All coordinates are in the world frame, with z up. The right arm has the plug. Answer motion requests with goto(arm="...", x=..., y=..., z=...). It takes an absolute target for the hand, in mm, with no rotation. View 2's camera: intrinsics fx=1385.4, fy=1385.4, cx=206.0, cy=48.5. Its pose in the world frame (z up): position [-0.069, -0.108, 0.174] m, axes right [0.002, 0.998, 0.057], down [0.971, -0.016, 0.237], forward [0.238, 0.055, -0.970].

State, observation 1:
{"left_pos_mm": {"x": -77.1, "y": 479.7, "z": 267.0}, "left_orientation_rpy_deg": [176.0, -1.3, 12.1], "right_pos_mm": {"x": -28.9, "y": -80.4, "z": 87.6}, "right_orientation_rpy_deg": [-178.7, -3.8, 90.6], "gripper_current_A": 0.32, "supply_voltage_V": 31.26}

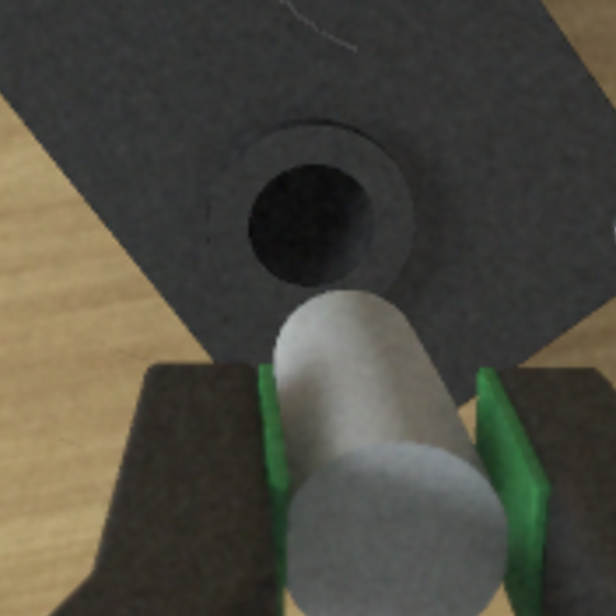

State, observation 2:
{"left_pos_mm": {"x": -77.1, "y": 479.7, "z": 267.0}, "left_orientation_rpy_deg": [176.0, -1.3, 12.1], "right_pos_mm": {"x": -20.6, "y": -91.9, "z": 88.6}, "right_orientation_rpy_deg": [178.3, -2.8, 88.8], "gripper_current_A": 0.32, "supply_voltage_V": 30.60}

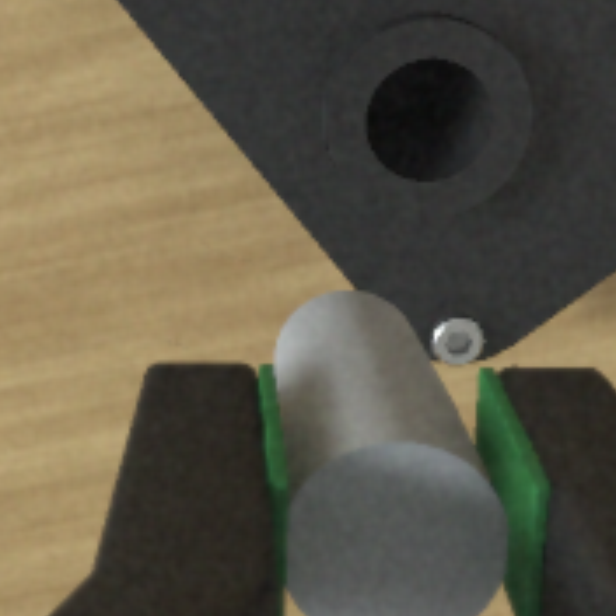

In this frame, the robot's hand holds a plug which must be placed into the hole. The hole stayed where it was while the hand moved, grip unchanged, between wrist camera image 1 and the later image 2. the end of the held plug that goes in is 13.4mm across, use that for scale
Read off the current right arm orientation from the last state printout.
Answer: [178.3, -2.8, 88.8]
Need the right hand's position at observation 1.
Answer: {"x": -28.9, "y": -80.4, "z": 87.6}
